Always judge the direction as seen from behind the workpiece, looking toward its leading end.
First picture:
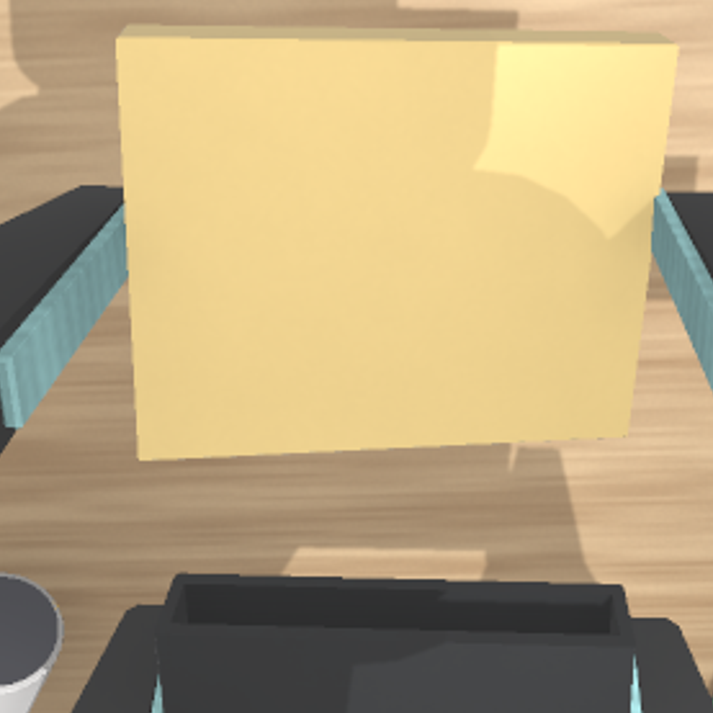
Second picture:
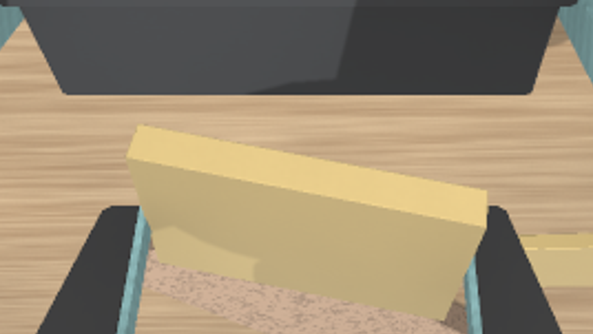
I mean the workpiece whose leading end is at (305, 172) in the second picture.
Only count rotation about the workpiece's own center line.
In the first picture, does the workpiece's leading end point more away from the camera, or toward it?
Away
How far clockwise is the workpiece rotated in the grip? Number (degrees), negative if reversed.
-10
